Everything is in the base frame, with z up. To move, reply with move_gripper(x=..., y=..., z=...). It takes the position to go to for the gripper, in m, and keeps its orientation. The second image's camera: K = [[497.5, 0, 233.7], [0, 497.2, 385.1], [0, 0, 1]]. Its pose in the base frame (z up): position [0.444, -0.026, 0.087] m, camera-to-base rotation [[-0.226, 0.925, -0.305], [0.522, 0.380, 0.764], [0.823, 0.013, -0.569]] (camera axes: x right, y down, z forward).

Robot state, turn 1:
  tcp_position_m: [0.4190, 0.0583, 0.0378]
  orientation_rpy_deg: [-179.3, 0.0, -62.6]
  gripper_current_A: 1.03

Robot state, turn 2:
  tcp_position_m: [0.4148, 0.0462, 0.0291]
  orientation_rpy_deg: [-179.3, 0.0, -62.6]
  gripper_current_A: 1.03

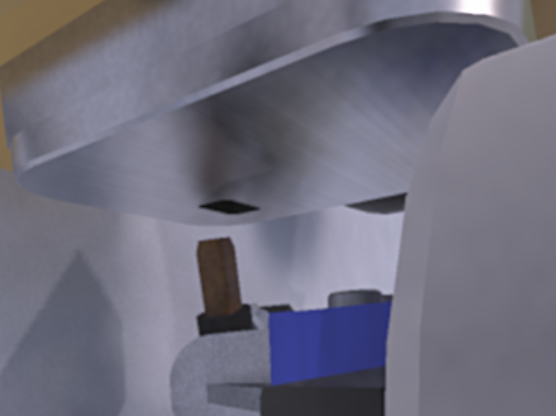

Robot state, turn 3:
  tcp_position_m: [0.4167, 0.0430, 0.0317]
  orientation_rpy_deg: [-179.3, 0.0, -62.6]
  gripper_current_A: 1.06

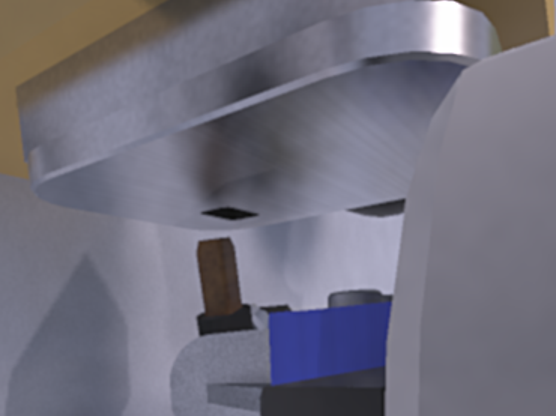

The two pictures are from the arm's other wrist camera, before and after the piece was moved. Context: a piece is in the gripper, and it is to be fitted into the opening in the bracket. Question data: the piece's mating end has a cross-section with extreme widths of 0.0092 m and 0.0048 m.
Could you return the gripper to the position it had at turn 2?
move_gripper(x=0.4148, y=0.0462, z=0.0291)
